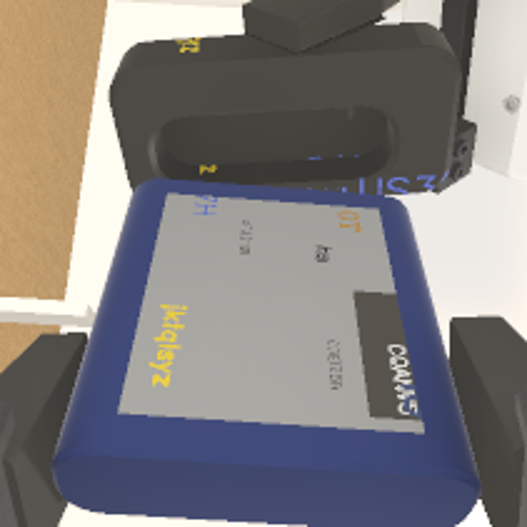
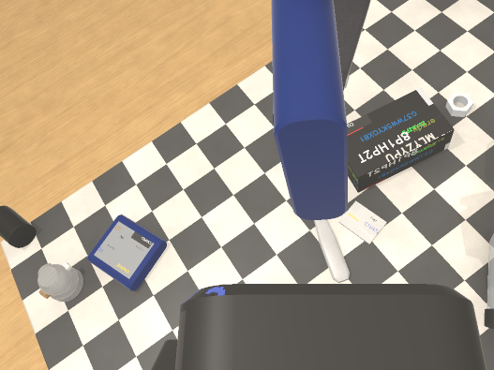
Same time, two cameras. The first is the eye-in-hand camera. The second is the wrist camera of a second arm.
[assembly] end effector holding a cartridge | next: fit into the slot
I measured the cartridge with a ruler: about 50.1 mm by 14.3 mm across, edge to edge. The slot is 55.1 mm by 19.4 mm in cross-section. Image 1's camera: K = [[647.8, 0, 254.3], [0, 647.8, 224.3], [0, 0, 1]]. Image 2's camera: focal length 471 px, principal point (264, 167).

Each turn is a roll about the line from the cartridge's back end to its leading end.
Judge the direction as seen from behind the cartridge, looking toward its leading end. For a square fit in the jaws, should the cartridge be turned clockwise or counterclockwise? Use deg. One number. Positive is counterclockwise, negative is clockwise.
9
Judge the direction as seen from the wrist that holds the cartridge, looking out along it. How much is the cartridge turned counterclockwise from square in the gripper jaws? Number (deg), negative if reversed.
-9
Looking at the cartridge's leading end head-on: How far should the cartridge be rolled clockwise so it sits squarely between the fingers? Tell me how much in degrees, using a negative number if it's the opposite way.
9
